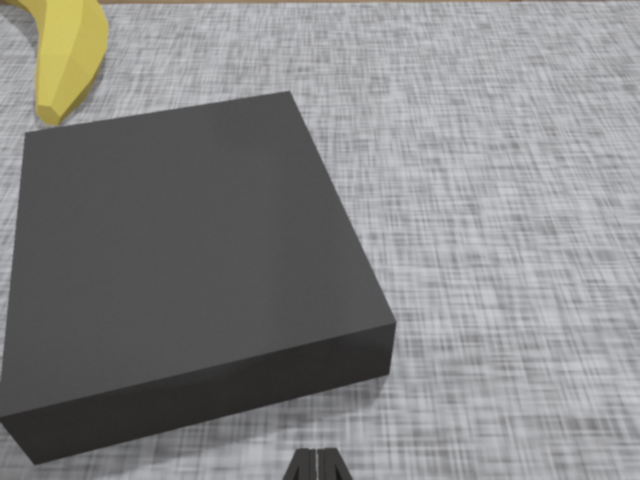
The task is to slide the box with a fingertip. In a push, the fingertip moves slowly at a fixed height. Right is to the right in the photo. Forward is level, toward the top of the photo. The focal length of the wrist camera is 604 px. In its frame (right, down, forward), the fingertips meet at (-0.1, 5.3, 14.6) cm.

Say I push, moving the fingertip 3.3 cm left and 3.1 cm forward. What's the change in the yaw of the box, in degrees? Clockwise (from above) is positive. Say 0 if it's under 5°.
7

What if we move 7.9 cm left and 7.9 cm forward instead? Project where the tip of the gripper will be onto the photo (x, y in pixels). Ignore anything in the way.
(79, 230)
